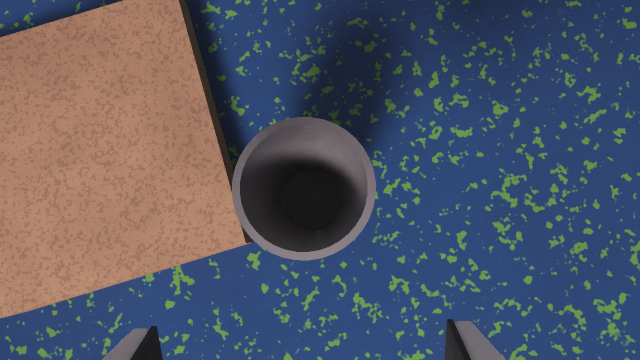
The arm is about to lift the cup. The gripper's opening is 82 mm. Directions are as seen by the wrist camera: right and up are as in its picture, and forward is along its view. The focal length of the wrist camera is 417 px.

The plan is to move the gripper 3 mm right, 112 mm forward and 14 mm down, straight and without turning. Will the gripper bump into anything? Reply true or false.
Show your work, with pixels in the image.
Path of the gripper's tip: [302, 346] to [316, 292]
Height above the table: 130 mm to 17 mm
Nothing is in the way.
Answer: false

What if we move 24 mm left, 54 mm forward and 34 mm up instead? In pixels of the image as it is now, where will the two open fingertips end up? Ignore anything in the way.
[154, 216] and [349, 210]

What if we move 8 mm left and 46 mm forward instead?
[185, 303] and [390, 298]

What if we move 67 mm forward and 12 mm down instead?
[217, 316] and [399, 312]
